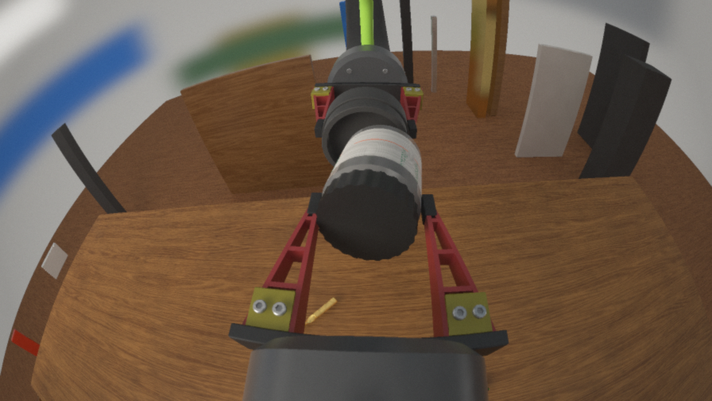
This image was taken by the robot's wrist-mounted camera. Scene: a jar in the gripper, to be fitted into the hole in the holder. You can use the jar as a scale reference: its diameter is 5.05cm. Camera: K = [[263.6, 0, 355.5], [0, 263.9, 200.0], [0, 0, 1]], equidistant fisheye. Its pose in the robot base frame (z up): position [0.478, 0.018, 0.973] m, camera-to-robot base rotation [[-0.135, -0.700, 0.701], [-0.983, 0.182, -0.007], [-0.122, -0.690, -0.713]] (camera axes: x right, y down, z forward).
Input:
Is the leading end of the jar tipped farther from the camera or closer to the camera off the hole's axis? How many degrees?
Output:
8° farther
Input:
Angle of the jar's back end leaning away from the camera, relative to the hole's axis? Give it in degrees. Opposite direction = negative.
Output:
-8
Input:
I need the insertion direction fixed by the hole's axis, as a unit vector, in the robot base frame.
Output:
[0.98, -0.19, -0.01]
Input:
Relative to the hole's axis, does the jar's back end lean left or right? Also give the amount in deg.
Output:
9° left
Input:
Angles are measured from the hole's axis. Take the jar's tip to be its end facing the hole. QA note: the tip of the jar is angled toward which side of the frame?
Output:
Right
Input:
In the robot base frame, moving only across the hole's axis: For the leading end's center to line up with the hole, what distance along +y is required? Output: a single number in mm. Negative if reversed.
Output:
11
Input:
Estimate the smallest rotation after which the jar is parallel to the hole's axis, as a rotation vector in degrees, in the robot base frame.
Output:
[-2, -8, 8]
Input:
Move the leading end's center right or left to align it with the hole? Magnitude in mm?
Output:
12 mm left
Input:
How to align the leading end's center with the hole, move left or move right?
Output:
left
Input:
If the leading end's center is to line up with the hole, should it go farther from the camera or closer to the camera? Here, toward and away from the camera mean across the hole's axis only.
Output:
closer
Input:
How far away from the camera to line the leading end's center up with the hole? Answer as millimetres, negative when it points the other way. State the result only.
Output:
-2
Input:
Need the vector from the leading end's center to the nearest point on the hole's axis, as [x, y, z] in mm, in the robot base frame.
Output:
[2.2, 11.3, 3.4]
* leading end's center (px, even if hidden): (382, 159)
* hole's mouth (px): (365, 146)
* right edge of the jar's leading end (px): (418, 163)
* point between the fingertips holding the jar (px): (372, 198)
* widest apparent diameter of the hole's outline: 77 px
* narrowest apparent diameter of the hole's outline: 63 px
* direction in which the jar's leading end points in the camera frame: [0.21, -0.61, 0.77]
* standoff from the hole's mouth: 12 mm
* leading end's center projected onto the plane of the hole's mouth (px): (382, 149)
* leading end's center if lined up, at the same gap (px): (364, 156)
